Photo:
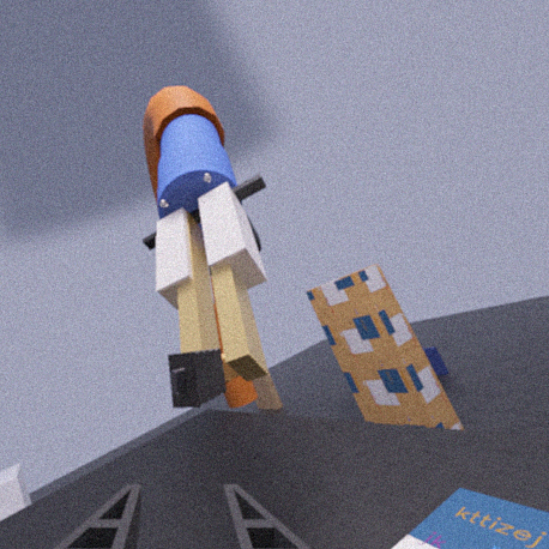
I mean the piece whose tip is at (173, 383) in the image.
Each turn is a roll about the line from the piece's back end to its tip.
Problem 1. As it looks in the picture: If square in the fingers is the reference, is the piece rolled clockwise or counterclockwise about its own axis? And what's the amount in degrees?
13.5 deg clockwise

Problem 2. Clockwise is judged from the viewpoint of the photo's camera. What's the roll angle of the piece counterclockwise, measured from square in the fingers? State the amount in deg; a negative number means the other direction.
-13.5

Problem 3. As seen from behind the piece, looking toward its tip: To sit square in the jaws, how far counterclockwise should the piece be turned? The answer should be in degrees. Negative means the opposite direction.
-13.5

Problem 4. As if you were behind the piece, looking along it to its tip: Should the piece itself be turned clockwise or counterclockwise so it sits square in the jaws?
clockwise
